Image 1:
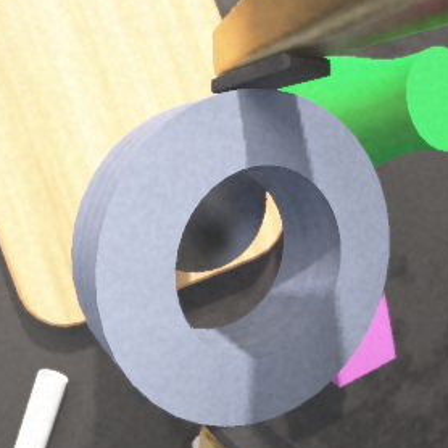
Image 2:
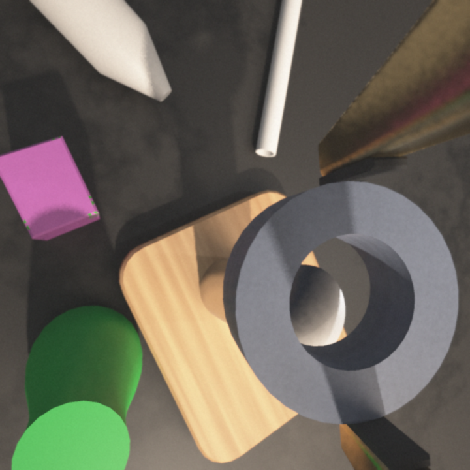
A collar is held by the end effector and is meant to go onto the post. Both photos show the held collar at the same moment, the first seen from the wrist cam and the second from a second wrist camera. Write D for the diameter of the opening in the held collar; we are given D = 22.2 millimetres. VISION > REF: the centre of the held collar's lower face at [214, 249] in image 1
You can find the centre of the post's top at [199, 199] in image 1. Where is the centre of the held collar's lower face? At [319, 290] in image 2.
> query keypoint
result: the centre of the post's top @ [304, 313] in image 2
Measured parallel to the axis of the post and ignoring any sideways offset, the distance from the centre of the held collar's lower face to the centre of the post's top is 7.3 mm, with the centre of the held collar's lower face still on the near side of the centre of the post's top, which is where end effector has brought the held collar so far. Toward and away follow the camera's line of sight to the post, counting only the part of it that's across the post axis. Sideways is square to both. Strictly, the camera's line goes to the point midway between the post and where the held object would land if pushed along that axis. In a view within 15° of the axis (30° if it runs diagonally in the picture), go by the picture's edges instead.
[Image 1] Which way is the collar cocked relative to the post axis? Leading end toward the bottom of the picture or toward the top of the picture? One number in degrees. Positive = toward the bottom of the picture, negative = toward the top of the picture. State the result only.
4

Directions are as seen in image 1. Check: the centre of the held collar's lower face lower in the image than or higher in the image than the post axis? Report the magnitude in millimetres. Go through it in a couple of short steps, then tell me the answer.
Leading end at [214, 249], post at [199, 199]
Gap along the axis ≈ 7.3 mm
Pushed straight on, it lands at [201, 241]
Its miss has a component of 38.3 px toward the bottom of the picture
Scale that way ≈ 6.85 px/mm
Offset = 38.3 / 6.85 = 5.6 mm
Answer: 5.6 mm lower

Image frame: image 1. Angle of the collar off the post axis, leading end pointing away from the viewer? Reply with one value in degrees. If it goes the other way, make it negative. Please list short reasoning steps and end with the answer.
Leading end at [214, 249]
10 mm back along its center line: [252, 260]
If it were straight, that would be at [239, 261]
The difference has a component of 12.2 px away from the viewer
At about 7.8 px/mm, that's 12.2 / 7.8 = 1.6 mm
Its rear end leans asin(1.6 / 10) = 9° that way, so its leading end points toward the viewer
Answer: -9

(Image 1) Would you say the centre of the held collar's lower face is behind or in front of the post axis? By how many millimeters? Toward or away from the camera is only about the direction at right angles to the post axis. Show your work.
Image 1: leading end at [214, 249], post at [199, 199]
Image 2: leading end at [319, 290], post at [304, 313]
Let g be the gap along the axis, d the offset away from image 1's camera, and s the offset downward in image 1
s ≈ 5.6 mm
In image 1 it looks 3.7 mm out along the axis: 0.26 g + 0.96 d - 0.13 s = 3.7
In image 2 it looks 1.5 mm out along the axis: 0.55 g - 0.83 d - 0.06 s = 1.5
Solving: g = 7.3 mm, d = 2.6 mm
Answer: 2.6 mm behind
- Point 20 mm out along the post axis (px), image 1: [245, 210]
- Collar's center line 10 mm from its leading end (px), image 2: [344, 298]
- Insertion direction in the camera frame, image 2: [-0.35, 0.03, 0.94]
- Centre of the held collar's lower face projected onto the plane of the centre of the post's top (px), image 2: [300, 286]

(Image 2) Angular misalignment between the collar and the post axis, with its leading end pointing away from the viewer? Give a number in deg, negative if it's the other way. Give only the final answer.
9

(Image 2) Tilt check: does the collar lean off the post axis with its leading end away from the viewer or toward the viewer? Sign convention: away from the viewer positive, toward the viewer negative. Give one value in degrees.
9

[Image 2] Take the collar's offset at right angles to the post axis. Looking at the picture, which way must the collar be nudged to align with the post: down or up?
Down
